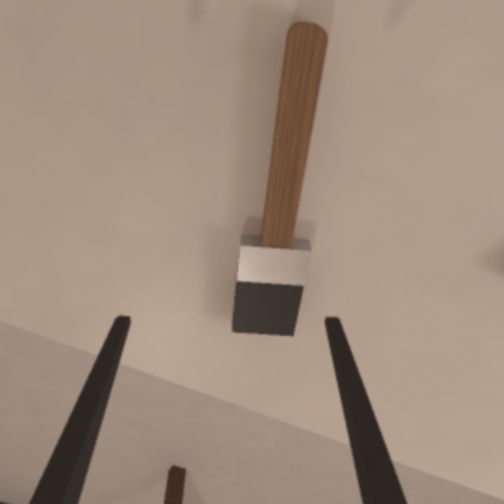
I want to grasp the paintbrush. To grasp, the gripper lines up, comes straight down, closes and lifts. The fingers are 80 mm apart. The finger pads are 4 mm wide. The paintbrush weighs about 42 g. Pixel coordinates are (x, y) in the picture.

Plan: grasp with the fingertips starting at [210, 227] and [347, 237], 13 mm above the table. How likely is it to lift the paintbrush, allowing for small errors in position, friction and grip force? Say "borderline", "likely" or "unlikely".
borderline
